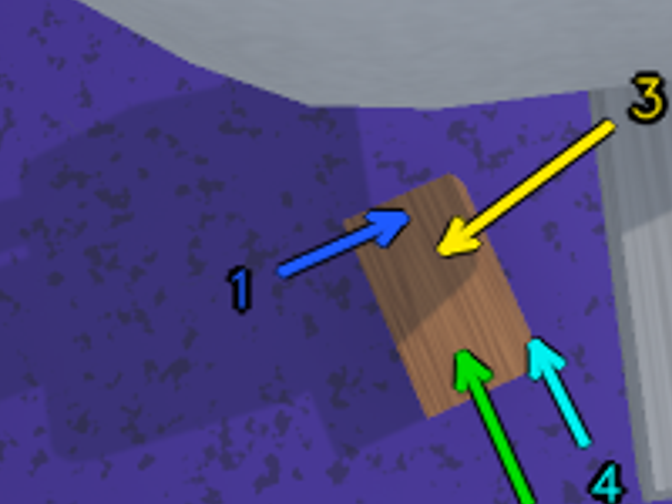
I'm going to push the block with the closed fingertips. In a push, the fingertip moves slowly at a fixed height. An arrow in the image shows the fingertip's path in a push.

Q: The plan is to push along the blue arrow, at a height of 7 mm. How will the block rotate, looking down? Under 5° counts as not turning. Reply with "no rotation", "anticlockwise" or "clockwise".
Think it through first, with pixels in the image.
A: The push goes from [282, 271] to [401, 218].
In the image, it goes mostly right.
The center of mass is at [446, 293].
The push's line passes above the center of mass.
Pushing right, above the center of mass, turns it clockwise.
Answer: clockwise
